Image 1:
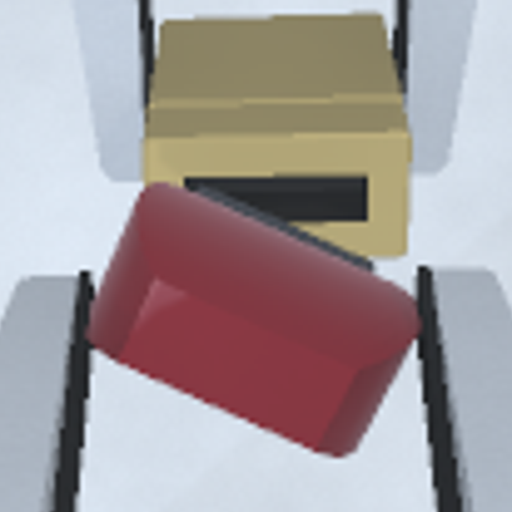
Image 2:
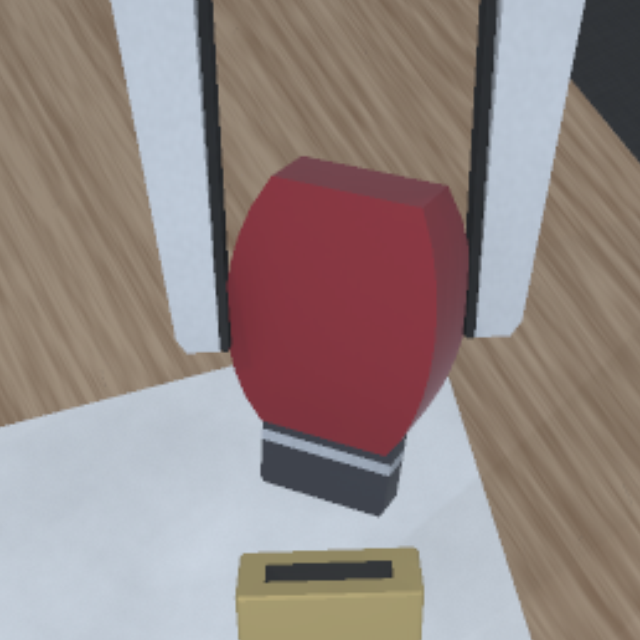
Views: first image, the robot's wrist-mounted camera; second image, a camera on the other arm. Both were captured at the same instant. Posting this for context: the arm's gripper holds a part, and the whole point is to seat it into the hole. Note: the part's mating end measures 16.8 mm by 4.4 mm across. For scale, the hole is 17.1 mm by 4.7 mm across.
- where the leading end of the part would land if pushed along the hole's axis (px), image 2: [328, 571]

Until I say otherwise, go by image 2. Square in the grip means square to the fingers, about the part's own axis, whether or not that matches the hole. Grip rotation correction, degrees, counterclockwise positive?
+25°

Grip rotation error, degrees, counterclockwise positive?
-25°
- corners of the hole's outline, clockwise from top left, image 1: [183, 178], [369, 173], [367, 221], [184, 225]
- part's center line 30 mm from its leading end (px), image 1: [241, 351]
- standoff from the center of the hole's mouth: 11.2 mm

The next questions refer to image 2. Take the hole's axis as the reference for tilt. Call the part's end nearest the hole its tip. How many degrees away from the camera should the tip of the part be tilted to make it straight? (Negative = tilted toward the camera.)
-6°

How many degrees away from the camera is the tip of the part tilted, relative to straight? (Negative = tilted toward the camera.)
6°
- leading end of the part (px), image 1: [278, 244]

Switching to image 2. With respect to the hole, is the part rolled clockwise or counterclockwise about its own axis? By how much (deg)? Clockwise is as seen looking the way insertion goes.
clockwise, 24 degrees

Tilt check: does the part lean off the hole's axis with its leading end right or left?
left

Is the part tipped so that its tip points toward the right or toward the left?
Its tip points toward the left.
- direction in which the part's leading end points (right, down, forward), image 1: [0.18, -0.41, 0.89]
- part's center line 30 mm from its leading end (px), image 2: [355, 222]
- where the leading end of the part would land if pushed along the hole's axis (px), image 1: [276, 200]
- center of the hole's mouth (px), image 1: [275, 200]
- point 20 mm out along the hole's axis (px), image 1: [278, 282]
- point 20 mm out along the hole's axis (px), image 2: [327, 420]
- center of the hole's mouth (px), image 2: [328, 571]
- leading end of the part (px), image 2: [327, 491]
